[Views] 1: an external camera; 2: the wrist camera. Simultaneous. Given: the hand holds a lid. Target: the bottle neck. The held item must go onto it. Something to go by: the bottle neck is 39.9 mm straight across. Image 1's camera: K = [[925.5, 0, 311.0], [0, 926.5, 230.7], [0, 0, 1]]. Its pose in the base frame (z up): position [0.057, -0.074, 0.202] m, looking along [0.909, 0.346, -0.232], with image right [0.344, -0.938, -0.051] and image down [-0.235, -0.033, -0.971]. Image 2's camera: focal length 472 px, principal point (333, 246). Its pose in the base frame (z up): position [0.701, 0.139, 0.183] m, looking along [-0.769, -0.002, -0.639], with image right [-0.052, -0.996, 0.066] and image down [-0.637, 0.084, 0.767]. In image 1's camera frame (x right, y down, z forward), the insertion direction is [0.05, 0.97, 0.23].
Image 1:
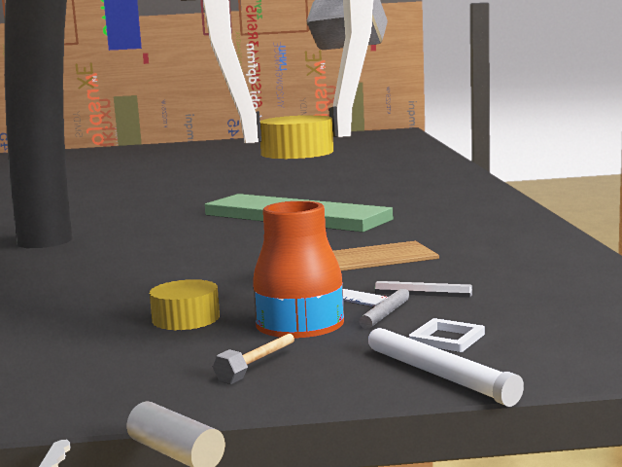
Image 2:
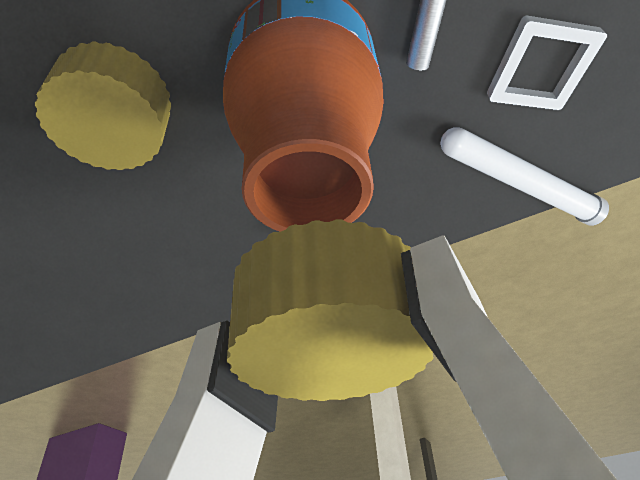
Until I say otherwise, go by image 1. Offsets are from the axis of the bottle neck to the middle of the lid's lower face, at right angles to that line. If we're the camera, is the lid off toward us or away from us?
away from us
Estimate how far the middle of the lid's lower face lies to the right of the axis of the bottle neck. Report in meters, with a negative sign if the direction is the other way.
0.0044
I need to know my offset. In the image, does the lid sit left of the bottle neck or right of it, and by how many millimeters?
Right of it, 4.4 mm
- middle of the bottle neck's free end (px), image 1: (293, 206)
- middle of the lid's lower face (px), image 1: (297, 152)
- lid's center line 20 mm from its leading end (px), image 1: (295, 121)
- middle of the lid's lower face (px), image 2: (327, 282)
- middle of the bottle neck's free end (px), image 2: (308, 194)
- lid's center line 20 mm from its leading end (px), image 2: (332, 354)
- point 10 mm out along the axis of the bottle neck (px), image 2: (309, 218)
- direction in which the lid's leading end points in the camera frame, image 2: [-0.07, -0.77, 0.64]
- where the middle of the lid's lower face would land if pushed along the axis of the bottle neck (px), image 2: (320, 187)
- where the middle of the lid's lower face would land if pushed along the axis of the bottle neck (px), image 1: (300, 206)
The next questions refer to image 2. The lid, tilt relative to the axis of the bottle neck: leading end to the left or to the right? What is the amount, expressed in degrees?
0.0°
